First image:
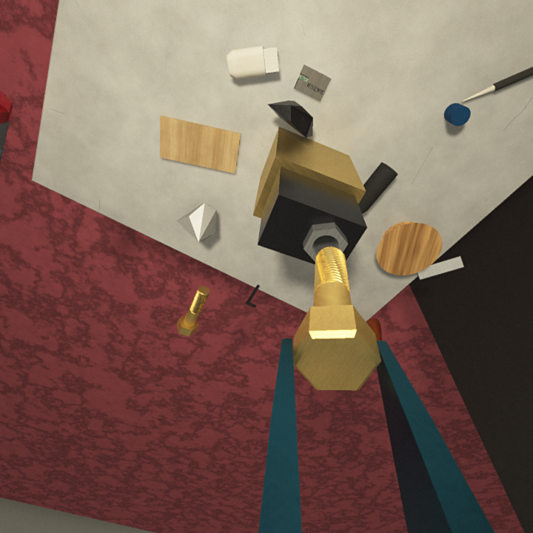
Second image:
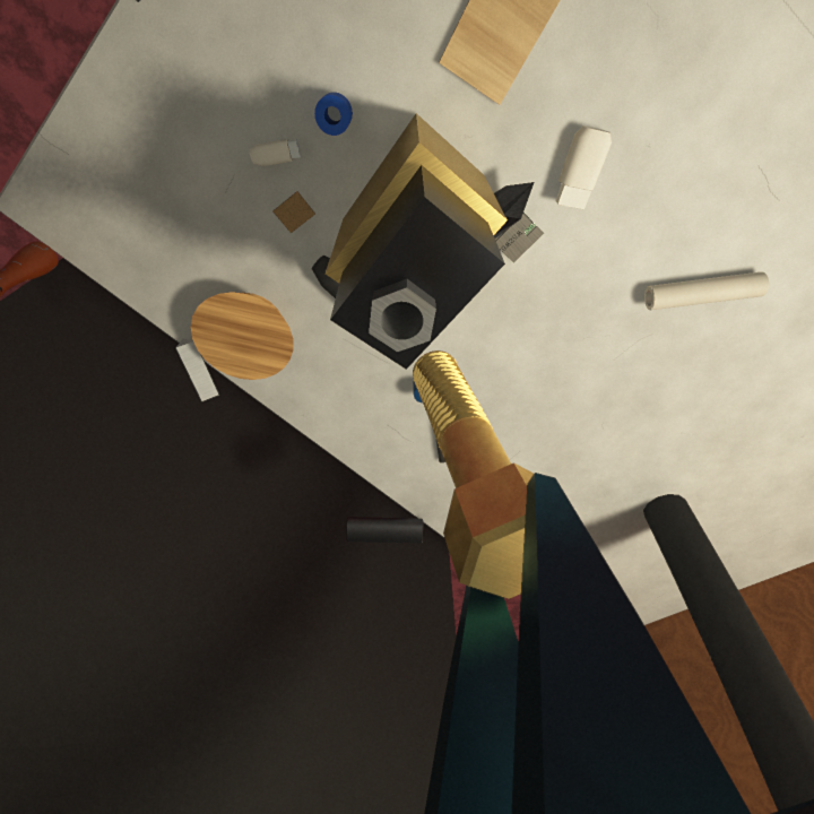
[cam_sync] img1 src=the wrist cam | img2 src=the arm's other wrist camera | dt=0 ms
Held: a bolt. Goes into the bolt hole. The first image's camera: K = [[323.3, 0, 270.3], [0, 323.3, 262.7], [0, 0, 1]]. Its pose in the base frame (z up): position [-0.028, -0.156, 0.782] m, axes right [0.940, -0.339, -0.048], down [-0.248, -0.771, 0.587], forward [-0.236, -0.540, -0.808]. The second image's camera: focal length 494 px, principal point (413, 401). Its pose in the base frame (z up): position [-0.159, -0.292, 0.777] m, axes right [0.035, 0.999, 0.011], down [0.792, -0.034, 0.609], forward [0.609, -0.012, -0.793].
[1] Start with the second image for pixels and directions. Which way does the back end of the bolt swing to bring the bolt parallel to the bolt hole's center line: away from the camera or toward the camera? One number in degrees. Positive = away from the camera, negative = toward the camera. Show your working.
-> Tip at (434, 369)
50 mm back along its center line: (468, 444)
If it were straight, that would be at (440, 450)
The difference has a component of 3.7 px toward the camera
At about 2.14 px/mm, that's 3.7 / 2.14 = 1.7 mm
Its back end leans asin(1.7 / 50) = 2° that way, so its tip points away from the camera
So: +2
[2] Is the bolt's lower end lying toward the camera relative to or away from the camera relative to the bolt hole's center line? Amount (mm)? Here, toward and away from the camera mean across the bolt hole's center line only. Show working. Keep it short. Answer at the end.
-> The second image: tip at (434, 369), bolt hole at (401, 321)
The first image: tip at (330, 259), bolt hole at (325, 246)
Let g be the gap along the axis, d the offset away from the second image's camera, and s the offset to the right in the second image
s ≈ 13.9 mm
In the second image it looks 20.2 mm out along the axis: 0.47 g + 0.88 d - 0.05 s = 20.2
In the first image it looks 9.2 mm out along the axis: 0.55 g - 0.09 d - 0.83 s = 9.2
Solving: g = 38.2 mm, d = 3.3 mm
So: away, 3.3 mm
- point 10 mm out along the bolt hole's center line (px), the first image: (326, 253)
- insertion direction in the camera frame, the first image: [0.05, -0.59, 0.81]
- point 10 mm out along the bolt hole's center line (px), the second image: (401, 331)
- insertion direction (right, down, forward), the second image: [-0.01, -0.61, 0.79]
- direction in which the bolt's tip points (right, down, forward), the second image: [-0.20, -0.56, 0.80]
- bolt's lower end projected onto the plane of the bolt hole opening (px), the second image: (430, 326)
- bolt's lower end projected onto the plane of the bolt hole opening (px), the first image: (325, 230)
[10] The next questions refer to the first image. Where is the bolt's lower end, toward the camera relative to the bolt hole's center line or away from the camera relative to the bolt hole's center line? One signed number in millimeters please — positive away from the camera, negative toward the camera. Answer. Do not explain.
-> -14.2
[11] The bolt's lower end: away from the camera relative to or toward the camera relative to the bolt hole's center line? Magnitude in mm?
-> toward, 14.2 mm
